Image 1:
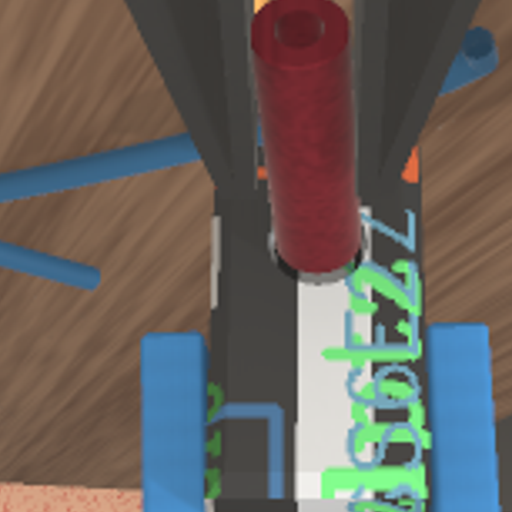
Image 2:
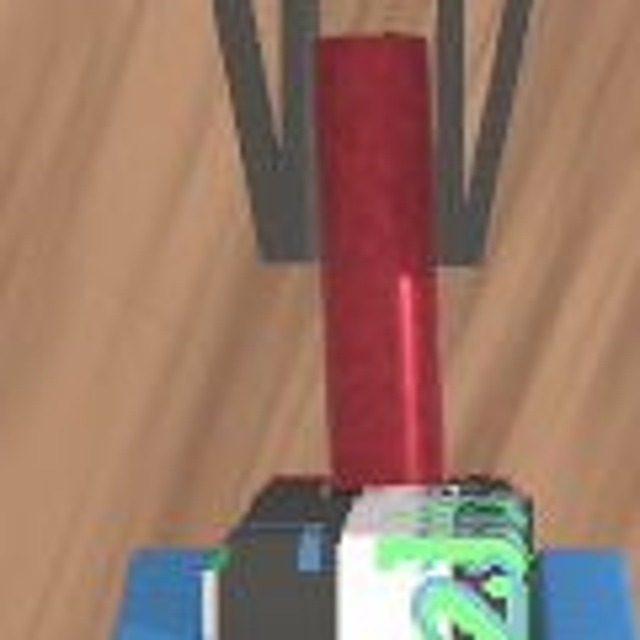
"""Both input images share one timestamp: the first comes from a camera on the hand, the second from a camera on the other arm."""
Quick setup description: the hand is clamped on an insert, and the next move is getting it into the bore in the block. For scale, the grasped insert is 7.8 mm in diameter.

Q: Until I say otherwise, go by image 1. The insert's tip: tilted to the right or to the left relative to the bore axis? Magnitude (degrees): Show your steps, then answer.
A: Tip at [318, 237]
20 mm back along its center line: [305, 99]
If it were straight, that would be at [317, 113]
The difference has a component of 12.3 px to the left
At about 12.58 px/mm, that's 12.3 / 12.58 = 1.0 mm
Its back end leans asin(1.0 / 20) = 3° that way, so its tip points to the right
So: Right, 3°
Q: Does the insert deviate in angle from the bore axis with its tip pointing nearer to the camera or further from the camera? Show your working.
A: Tip at [318, 237]
20 mm back along its center line: [305, 99]
If it were straight, that would be at [317, 113]
The difference has a component of 14.7 px further from the camera
At about 10.41 px/mm, that's 14.7 / 10.41 = 1.4 mm
Its back end leans asin(1.4 / 20) = 4° that way, so its tip points nearer to the camera
So: Nearer
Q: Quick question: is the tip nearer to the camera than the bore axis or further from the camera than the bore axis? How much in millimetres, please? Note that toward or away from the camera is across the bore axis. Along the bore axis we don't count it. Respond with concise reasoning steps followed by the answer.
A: Image 1: tip at [318, 237], bore at [318, 242]
Image 2: tip at [387, 484], bore at [387, 491]
Let g be the gap along the axis, d the offset away from image 1's camera, and s the offset to the right in image 1
s ≈ 0.0 mm
In image 1 it looks 0.4 mm out along the axis: 0.49 g + 0.87 d = 0.4
In image 2 it looks 0.5 mm out along the axis: 0.99 g + 0.12 d = 0.5
Solving: g = 0.5 mm, d = 0.2 mm
So: Further, 0.2 mm
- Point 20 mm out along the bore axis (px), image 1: [317, 118]
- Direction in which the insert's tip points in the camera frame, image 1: [0.06, 0.53, 0.84]
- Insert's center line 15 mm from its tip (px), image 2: [377, 251]
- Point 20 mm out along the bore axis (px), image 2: [388, 180]
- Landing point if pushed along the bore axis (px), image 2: [387, 491]
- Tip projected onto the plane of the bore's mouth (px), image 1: [318, 240]
